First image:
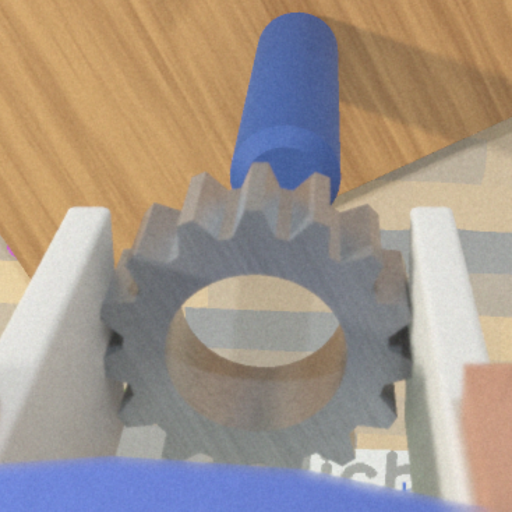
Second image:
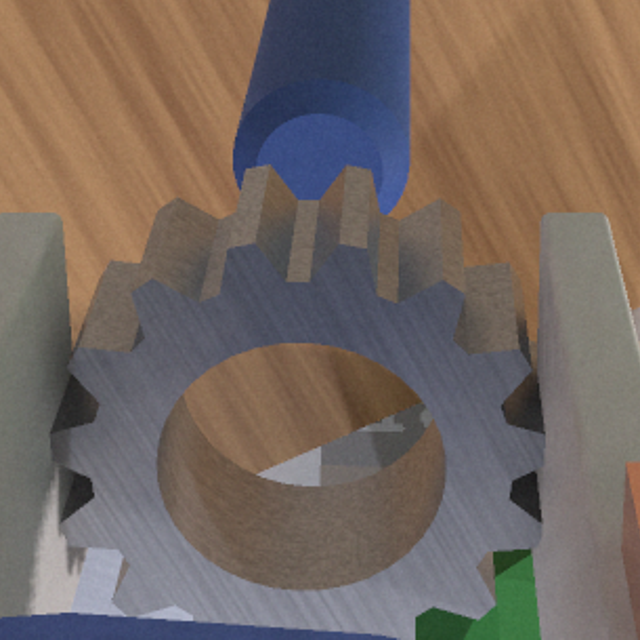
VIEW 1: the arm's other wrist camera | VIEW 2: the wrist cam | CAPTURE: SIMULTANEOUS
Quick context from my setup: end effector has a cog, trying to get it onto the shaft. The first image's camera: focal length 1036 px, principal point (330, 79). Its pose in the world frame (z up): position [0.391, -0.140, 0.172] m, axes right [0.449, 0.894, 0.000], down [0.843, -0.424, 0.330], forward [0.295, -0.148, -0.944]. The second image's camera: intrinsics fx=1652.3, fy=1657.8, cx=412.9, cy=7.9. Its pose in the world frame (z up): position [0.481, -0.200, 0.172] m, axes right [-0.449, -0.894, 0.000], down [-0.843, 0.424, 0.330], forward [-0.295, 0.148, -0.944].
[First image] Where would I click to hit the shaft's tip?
(284, 183)

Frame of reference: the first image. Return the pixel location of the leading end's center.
(262, 296)

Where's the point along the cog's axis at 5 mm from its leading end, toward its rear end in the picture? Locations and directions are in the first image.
(259, 325)

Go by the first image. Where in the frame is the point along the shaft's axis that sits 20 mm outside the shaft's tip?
(276, 265)

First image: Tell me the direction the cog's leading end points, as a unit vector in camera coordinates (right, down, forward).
[0.00, -0.33, 0.94]

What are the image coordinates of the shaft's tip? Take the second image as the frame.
(319, 172)

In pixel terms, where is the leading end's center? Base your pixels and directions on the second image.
(311, 374)

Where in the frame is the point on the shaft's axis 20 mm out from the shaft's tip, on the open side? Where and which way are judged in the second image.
(303, 303)

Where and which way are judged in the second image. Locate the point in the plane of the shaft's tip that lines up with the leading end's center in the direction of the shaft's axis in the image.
(332, 181)

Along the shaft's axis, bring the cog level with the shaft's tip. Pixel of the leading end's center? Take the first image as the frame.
(276, 178)

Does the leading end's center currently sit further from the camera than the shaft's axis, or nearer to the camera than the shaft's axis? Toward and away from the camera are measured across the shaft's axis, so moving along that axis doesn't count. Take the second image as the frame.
Further

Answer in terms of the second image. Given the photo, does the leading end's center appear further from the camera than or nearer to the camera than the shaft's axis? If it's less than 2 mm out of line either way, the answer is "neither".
neither

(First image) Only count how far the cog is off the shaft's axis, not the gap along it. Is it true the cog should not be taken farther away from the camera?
No

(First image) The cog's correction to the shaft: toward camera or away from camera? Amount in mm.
Away from camera, 0.7 mm.
